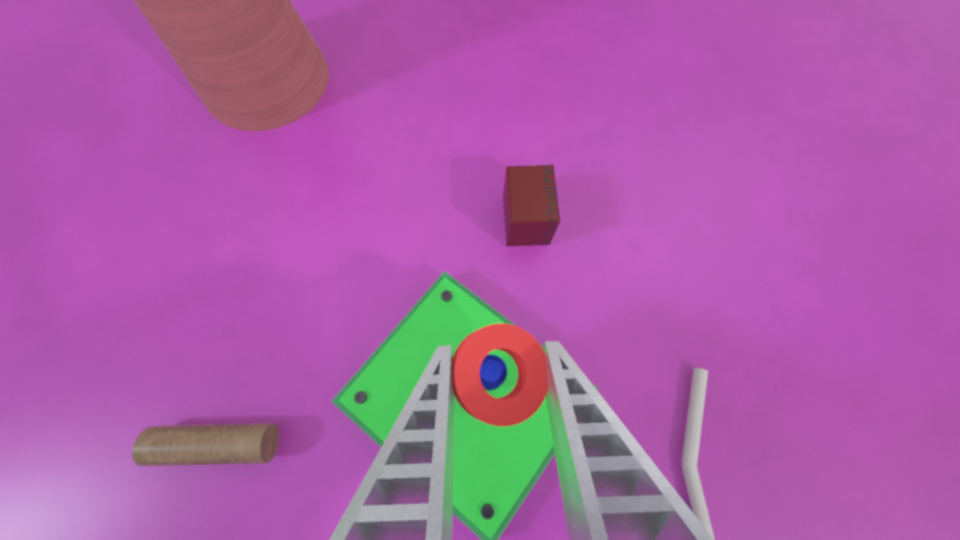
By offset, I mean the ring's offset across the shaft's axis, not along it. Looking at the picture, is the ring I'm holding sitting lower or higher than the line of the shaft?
lower
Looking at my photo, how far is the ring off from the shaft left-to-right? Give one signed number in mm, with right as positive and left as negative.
+1 mm
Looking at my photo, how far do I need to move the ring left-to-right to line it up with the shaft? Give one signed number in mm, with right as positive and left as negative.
-1 mm
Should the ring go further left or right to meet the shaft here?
left
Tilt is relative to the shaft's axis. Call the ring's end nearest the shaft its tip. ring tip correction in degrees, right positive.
14.3
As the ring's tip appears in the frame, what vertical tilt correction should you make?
Tip tilted down
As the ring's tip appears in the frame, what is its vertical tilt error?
Tip tilted up
